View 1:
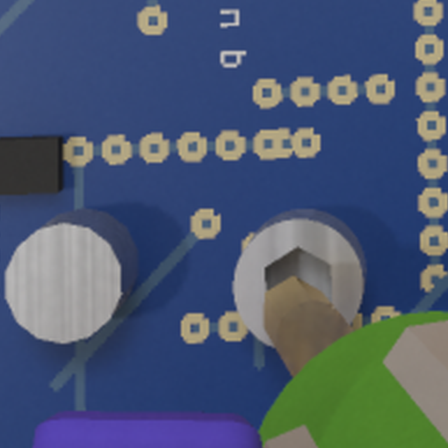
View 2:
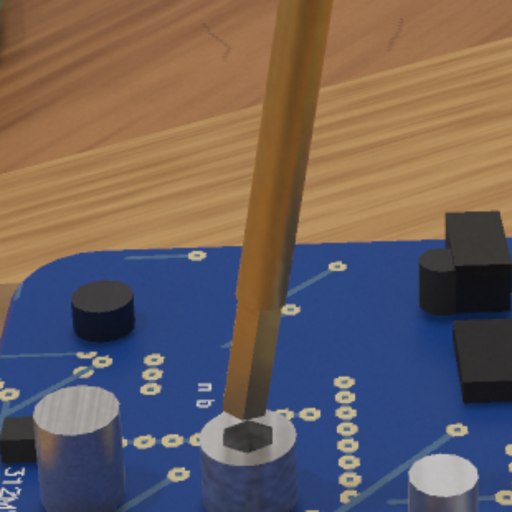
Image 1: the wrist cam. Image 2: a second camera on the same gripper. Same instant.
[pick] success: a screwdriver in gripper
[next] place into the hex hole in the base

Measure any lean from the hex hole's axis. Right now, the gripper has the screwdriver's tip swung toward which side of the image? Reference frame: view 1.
Left

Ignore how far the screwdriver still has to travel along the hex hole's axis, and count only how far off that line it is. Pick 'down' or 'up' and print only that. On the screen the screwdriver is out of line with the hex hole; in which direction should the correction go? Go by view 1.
up

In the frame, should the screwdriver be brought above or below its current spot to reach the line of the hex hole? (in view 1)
Above
